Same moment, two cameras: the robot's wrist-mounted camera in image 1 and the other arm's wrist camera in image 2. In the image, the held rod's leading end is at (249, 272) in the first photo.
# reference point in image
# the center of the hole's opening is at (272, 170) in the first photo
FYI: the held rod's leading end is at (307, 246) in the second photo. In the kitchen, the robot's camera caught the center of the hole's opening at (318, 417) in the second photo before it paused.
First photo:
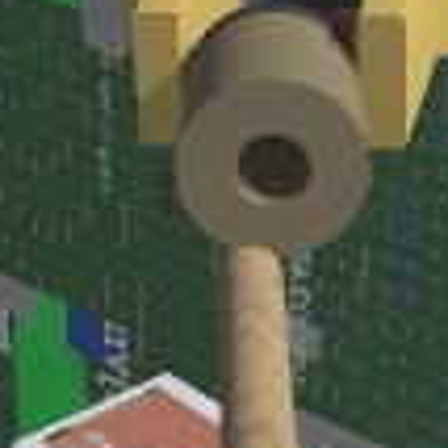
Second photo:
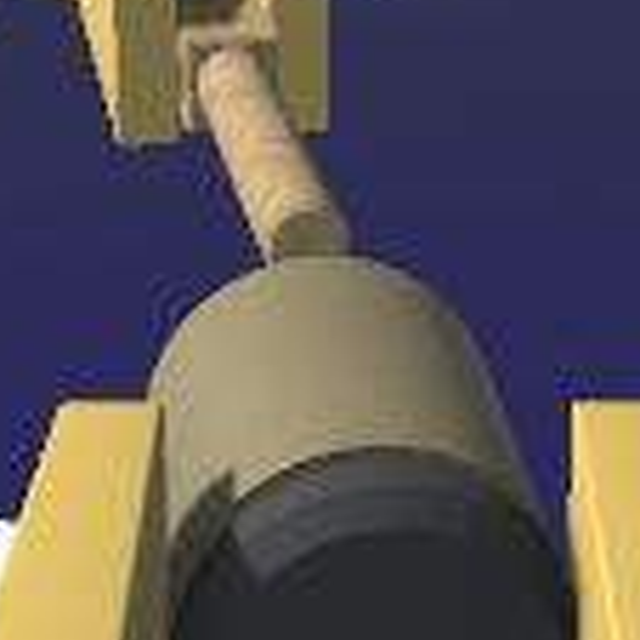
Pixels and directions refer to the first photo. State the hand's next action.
Tilt the held rod's tail end 2 degrees left and 5 degrees towards the camera, pivoting on its tip. Shift the held rod 2.5 mm right. Then slide it straight in.
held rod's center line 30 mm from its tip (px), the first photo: (258, 446)
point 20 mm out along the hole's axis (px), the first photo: (272, 242)
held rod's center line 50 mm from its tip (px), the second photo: (229, 76)
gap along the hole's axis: 26.8 mm
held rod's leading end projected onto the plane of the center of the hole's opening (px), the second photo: (354, 415)
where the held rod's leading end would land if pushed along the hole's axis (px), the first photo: (252, 171)
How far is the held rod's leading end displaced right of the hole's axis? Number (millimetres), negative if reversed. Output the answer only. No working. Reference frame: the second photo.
2.4
